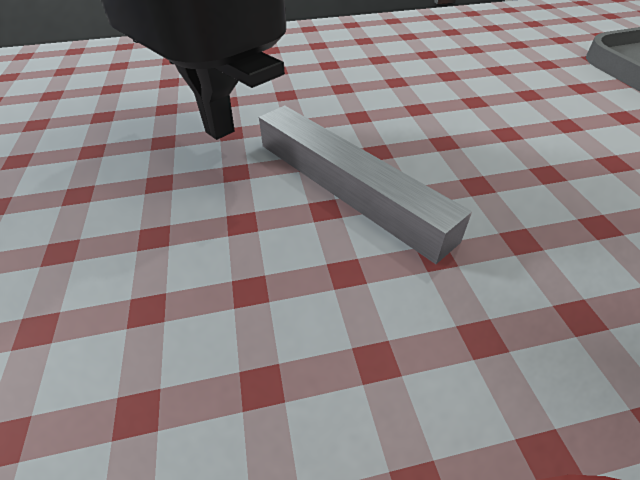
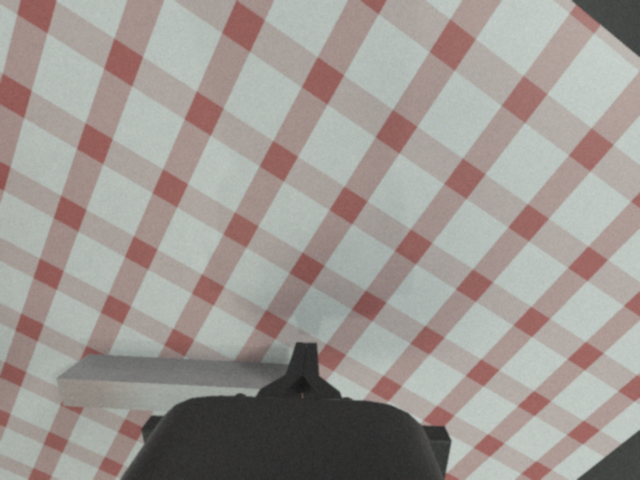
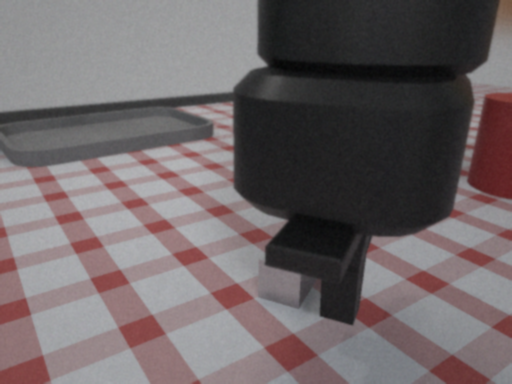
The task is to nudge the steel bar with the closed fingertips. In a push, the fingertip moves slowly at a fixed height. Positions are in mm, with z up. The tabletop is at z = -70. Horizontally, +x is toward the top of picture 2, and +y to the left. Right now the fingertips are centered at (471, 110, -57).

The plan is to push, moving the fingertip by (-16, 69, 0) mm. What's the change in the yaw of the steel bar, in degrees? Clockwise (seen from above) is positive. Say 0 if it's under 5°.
0

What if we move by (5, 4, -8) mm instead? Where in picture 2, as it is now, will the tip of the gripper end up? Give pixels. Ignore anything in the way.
(300, 335)
